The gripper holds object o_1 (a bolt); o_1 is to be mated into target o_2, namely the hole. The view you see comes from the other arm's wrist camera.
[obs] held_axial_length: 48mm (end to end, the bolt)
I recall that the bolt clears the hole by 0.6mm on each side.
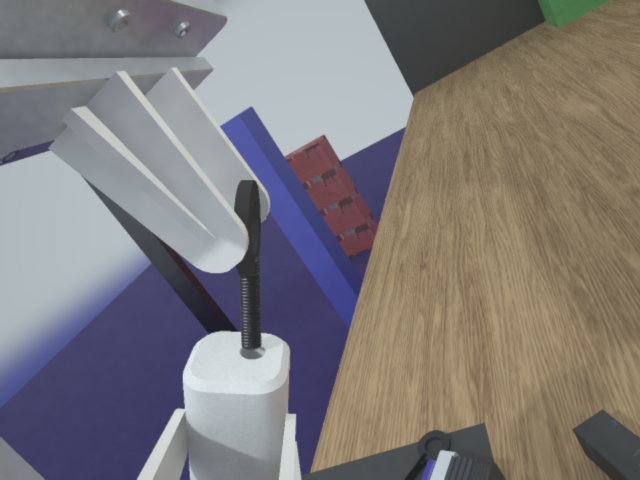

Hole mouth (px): (252, 351)
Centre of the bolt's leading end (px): (251, 345)
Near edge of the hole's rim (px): (252, 359)
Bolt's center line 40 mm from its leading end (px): (247, 210)
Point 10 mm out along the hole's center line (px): (252, 321)
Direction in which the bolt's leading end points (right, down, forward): [-0.01, 0.96, 0.27]
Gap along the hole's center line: 1.2 mm
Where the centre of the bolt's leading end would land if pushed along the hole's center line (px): (251, 348)
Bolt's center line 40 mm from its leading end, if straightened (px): (251, 215)

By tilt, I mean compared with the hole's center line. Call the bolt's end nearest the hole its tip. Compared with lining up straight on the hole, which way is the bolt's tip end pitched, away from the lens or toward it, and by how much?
Toward the lens, 7°

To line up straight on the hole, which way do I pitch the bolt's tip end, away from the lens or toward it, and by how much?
Away from the lens, 7°

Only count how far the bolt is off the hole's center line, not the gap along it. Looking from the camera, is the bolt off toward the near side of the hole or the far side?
Far side

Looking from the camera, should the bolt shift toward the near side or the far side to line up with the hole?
Near side
